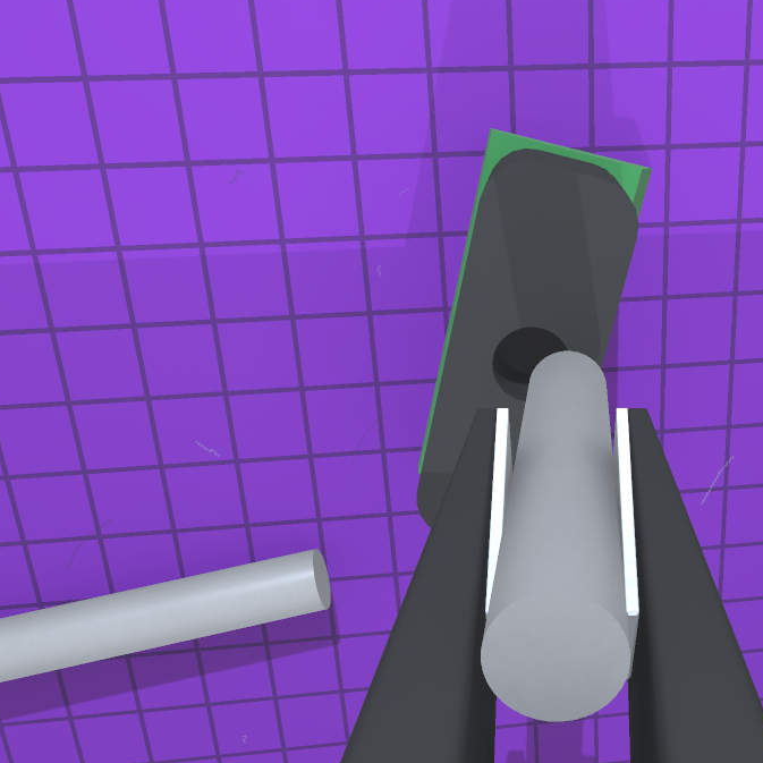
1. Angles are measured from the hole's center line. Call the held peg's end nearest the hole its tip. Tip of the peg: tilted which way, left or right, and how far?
2.5° to the right
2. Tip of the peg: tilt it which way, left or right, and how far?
2.5° to the left
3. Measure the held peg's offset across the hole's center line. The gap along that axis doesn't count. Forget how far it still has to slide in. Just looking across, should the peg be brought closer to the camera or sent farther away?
closer
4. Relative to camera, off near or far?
Far
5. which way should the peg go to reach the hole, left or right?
left
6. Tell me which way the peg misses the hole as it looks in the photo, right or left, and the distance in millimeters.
Right, 5.9 millimeters
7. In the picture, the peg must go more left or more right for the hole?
More left
